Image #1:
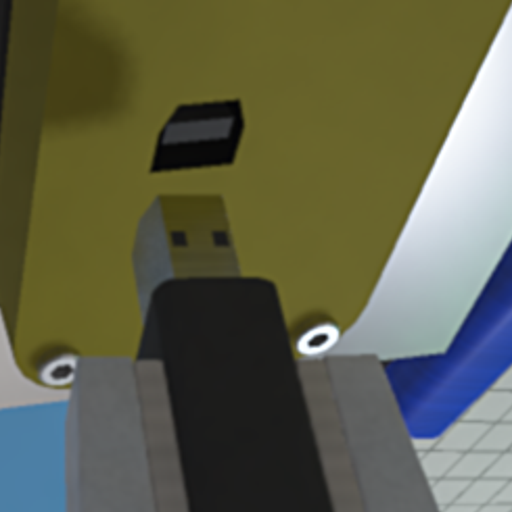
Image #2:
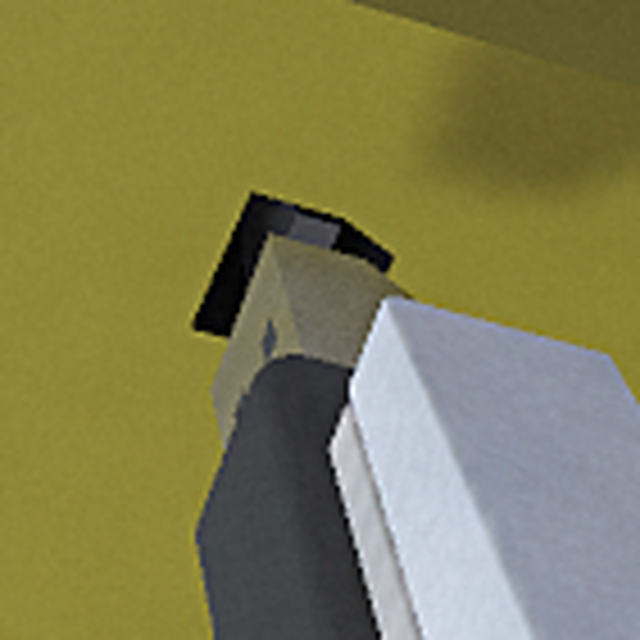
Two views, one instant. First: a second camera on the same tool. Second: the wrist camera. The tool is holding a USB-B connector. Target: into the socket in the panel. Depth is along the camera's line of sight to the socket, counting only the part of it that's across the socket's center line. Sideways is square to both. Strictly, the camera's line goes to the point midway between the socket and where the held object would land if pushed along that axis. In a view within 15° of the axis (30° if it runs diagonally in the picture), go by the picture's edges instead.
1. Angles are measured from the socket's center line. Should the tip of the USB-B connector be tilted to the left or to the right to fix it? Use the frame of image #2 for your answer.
The tip should be tilted to the right.

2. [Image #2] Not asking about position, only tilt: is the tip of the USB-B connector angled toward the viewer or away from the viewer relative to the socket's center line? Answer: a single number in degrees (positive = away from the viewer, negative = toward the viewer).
8

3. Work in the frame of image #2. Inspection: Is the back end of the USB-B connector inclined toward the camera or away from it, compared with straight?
The back end is inclined 8° toward the camera.

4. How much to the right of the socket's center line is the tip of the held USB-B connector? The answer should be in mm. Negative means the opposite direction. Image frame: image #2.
0.6

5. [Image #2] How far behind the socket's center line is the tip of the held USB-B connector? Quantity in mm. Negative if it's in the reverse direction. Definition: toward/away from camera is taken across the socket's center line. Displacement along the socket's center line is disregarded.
-4.5

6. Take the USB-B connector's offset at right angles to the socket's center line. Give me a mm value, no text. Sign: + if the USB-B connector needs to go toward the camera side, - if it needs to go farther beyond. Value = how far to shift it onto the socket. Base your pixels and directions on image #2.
-4.5
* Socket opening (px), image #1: x=200, y=136
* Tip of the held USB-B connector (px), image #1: x=181, y=224
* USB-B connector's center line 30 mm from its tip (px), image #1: x=238, y=501
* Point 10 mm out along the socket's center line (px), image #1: x=233, y=210
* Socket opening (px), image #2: x=296, y=282
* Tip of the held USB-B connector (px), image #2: x=317, y=330
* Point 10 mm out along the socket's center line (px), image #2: x=315, y=421
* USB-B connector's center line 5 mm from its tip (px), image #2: x=334, y=390
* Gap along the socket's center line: 9.5 mm
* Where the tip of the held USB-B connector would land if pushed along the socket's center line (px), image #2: x=299, y=203
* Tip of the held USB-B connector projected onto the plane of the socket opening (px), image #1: x=152, y=153

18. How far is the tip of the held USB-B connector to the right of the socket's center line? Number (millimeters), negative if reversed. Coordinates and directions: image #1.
-4.5
